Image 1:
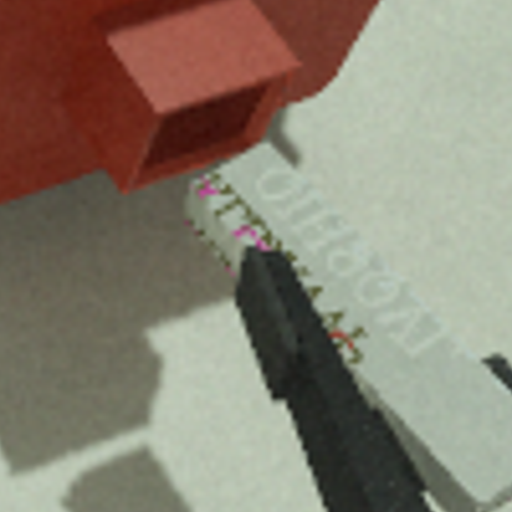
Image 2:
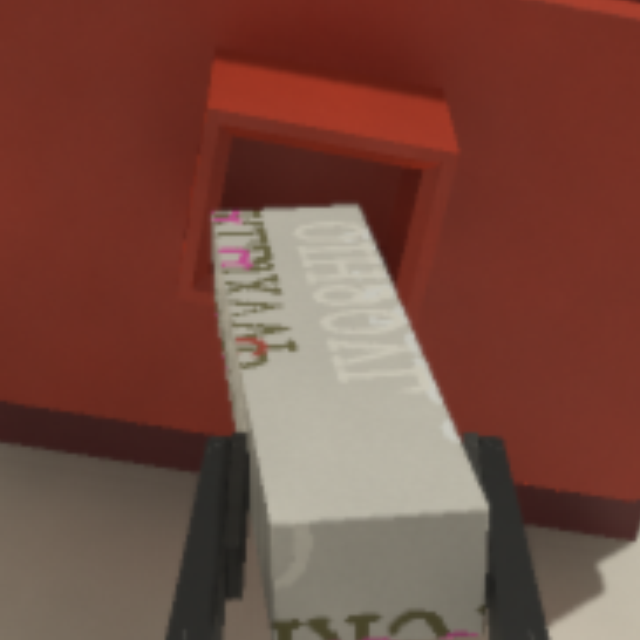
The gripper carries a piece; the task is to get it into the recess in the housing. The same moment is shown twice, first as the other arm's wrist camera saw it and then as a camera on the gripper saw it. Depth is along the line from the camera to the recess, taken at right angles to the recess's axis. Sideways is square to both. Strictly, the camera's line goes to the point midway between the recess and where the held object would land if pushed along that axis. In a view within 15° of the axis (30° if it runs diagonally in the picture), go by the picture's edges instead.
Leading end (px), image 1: (224, 180)
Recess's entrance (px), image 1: (209, 131)
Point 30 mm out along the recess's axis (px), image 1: (291, 246)
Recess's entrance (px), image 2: (314, 228)
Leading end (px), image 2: (285, 256)
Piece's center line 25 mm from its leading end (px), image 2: (308, 333)
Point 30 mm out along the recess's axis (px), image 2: (317, 327)
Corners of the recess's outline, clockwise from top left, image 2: (231, 141), (424, 175), (392, 310), (207, 279)
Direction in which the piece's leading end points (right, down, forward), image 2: [-0.12, -0.46, 0.88]
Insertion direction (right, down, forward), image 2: [-0.01, -0.51, 0.86]
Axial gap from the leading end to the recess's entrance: 12 mm
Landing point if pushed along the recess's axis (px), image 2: (286, 221)
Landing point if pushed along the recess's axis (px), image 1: (193, 136)
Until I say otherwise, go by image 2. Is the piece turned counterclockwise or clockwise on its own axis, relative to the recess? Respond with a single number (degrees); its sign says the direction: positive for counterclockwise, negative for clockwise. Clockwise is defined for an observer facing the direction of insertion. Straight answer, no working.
11.4
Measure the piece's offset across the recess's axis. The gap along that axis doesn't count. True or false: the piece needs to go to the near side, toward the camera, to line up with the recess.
False
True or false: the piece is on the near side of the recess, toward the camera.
True
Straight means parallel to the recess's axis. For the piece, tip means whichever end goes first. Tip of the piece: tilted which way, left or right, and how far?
6.1° to the left
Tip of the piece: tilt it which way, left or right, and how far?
6.1° to the right
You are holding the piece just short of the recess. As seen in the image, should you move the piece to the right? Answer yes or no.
Yes
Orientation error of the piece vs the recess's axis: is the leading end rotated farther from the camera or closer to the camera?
Farther
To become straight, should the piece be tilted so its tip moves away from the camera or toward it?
It should be tilted so its tip moves toward the camera.
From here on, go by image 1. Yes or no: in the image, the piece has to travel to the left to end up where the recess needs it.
No
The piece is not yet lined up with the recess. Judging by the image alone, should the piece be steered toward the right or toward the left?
Toward the right
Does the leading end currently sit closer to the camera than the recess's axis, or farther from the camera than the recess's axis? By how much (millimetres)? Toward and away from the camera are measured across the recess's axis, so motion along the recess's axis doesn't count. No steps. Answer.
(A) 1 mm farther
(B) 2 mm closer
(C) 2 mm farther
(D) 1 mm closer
B
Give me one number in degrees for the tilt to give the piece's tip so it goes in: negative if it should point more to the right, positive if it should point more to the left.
-6.8°
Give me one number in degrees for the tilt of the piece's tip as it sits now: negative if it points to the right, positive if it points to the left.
+6.8°
